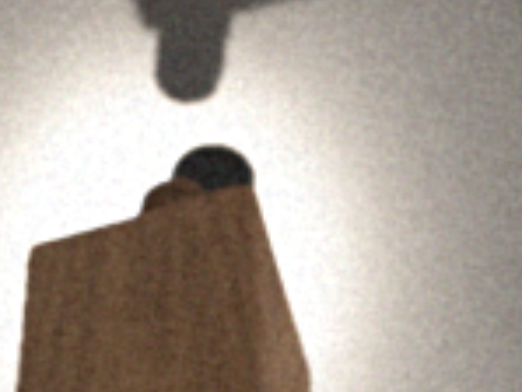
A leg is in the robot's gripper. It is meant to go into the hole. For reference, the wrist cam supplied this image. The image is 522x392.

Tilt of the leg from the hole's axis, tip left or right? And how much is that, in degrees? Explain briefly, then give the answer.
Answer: Tip at (173, 210)
30 mm back along its center line: (171, 351)
If it were straight, that would be at (158, 374)
The difference has a component of 11.8 px right
At about 11.57 px/mm, that's 11.8 / 11.57 = 1.0 mm
Its rear end leans asin(1.0 / 30) = 2° that way, so its tip points left
Final answer: Left, 2°

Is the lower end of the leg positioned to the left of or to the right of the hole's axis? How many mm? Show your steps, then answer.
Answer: Tip at (173, 210), hole at (212, 182)
Gap along the axis ≈ 14.4 mm
Pushed straight in, it lands at (178, 151)
Its miss has a component of 35.6 px left
Scale that way ≈ 8.61 px/mm
Offset = 35.6 / 8.61 = 4.1 mm
Final answer: Left, 4.1 mm

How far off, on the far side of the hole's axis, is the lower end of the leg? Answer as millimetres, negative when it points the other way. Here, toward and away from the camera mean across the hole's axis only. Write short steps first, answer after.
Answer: Tip at (173, 210), hole at (212, 182)
Gap along the axis ≈ 14.4 mm
Pushed straight in, it lands at (178, 151)
Its miss has a component of 29.1 px to the near side
Scale that way ≈ 7.76 px/mm
Offset = 29.1 / 7.76 = 3.8 mm
Final answer: -3.8

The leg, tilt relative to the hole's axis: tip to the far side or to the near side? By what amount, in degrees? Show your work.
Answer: If it were straight, the leg would be seen about 28° from end-on
It's seen about 24° from end-on
Its rear end leans 28 - 24 = 4° to the near side, so its tip points to the far side
Final answer: Far side, 4°
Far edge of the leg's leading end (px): (171, 242)
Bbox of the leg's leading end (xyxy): [137, 176, 209, 242]
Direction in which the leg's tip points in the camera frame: [-0.01, -0.48, 0.88]
